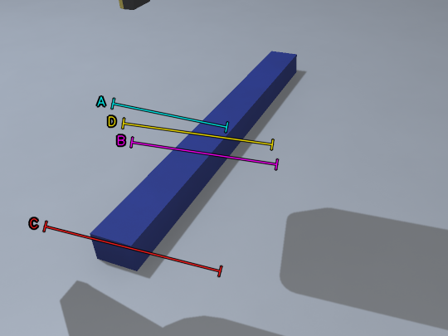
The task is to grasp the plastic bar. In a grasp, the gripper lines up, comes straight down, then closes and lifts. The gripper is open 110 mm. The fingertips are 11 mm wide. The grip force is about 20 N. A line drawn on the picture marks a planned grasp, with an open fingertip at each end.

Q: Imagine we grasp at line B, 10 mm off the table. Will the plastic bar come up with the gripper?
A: Yes
